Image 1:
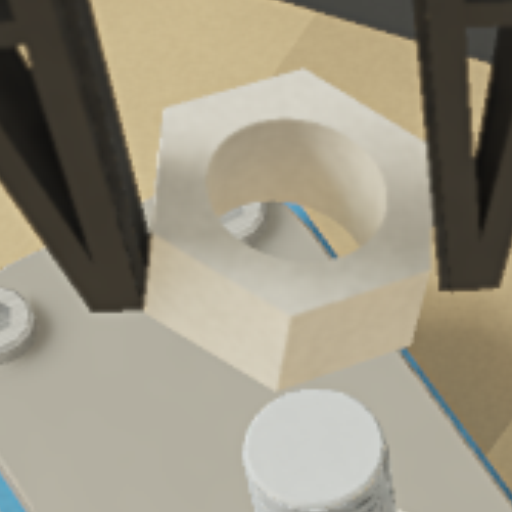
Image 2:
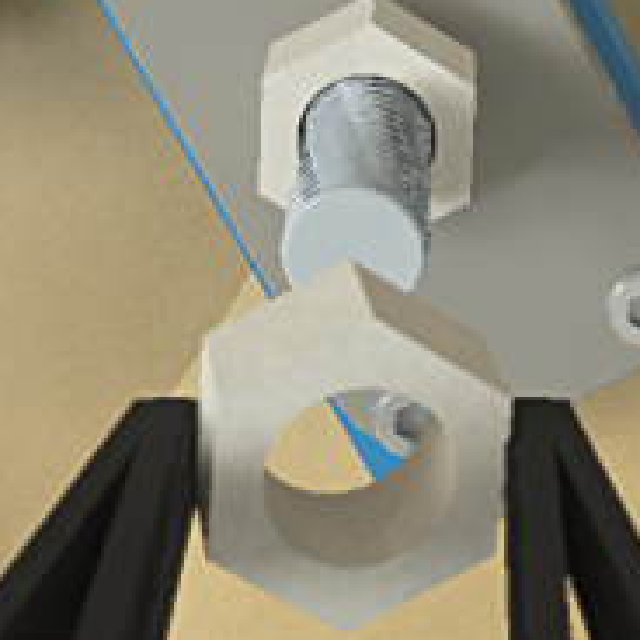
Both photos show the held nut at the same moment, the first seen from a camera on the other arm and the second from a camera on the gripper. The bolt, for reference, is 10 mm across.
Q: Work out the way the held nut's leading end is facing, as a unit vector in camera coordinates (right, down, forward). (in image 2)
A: [-0.20, -0.21, 0.96]
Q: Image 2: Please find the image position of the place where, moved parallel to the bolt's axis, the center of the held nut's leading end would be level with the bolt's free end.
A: [353, 255]
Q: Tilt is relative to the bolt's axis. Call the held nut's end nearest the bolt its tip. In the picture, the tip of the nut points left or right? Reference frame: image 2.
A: left
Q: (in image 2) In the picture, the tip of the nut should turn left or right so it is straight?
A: right
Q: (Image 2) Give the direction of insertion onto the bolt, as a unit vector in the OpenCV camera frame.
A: [0.00, -0.22, 0.97]
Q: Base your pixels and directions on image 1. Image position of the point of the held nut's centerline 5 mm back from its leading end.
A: [291, 223]
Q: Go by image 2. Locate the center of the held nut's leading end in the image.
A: [336, 408]
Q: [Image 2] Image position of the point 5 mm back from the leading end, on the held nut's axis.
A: [350, 448]
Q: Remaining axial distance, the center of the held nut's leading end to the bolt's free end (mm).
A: 21.5 mm
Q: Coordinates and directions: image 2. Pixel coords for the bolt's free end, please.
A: [354, 255]
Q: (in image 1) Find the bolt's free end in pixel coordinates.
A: [314, 445]
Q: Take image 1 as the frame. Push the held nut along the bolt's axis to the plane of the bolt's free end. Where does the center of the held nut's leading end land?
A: [314, 445]
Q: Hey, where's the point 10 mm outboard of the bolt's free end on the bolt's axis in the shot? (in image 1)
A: [300, 368]
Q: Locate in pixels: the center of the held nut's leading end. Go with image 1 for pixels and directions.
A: [282, 270]
